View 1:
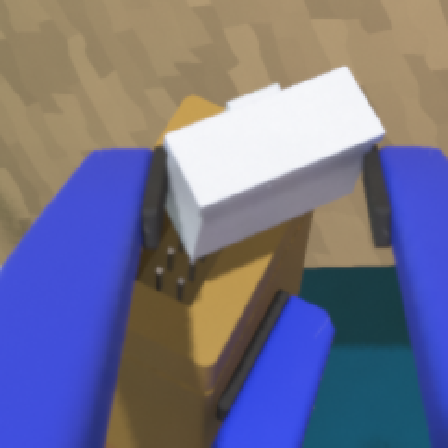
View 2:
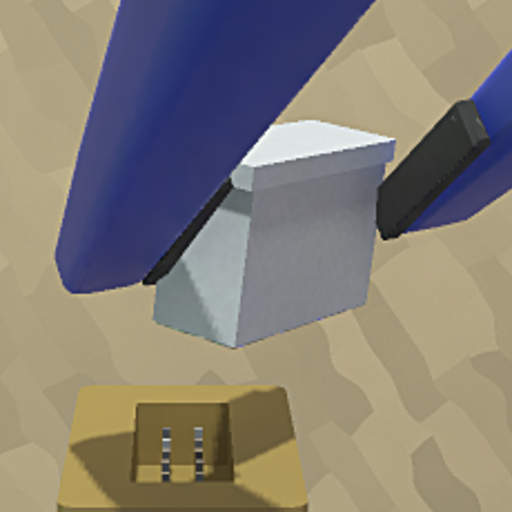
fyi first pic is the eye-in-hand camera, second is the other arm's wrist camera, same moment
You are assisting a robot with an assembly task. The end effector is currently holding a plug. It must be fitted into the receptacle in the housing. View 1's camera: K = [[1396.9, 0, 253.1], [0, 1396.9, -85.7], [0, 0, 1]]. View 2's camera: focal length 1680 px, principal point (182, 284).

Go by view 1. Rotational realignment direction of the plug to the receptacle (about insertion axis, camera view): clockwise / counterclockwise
counterclockwise
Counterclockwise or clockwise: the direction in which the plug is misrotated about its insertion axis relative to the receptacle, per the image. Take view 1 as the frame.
clockwise
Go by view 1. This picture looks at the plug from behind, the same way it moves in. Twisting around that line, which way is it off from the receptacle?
Clockwise.
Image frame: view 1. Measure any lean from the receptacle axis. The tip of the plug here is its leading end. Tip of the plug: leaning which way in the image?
Left
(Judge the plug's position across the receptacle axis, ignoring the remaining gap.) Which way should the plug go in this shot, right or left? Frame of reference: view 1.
It should go left.
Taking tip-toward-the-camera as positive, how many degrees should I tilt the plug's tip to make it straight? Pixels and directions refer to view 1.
4.6 degrees
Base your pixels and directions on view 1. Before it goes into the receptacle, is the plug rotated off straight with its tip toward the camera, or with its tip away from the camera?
It's rotated with its tip away from the camera.
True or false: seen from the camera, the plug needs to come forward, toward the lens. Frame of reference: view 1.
False
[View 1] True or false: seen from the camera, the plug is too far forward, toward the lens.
True
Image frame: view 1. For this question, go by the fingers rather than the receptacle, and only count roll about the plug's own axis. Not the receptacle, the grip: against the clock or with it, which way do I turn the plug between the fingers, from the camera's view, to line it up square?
with
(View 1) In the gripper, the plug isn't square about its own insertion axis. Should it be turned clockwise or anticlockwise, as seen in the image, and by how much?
clockwise, 26.7°
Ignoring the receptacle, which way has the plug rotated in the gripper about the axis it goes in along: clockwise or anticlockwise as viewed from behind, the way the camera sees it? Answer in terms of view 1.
anticlockwise
